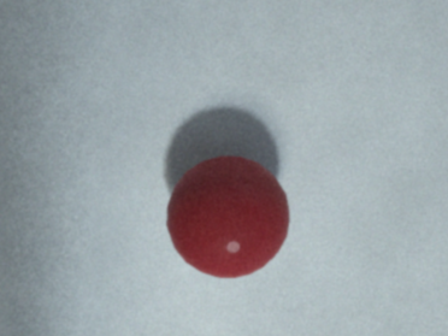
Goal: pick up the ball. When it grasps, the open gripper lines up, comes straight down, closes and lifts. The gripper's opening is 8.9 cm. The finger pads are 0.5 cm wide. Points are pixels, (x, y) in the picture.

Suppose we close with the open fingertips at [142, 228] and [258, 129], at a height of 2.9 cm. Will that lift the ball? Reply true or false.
false
